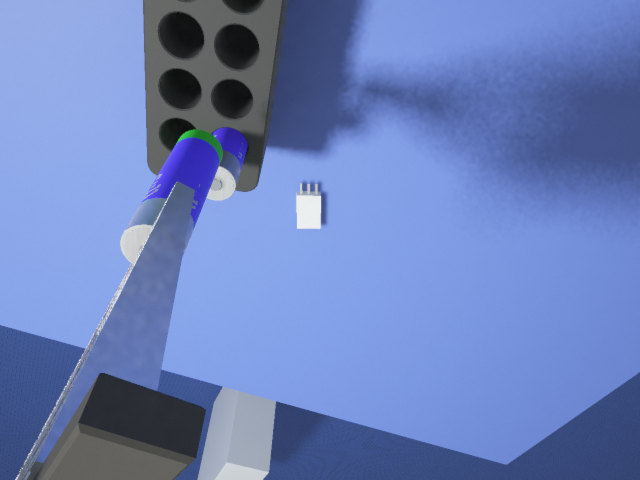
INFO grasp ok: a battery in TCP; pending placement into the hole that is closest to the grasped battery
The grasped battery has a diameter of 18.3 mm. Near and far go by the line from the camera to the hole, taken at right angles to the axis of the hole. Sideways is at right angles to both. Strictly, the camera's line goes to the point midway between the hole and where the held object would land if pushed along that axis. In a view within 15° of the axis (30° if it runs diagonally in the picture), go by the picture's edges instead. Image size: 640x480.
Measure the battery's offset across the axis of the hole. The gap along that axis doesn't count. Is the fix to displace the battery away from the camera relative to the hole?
No

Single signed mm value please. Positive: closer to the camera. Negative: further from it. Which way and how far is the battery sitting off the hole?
-6.8

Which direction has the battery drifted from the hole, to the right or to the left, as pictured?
It has drifted to the left.

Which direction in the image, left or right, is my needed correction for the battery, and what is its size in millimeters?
Right, 4.1 mm

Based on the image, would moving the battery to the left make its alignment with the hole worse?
Yes
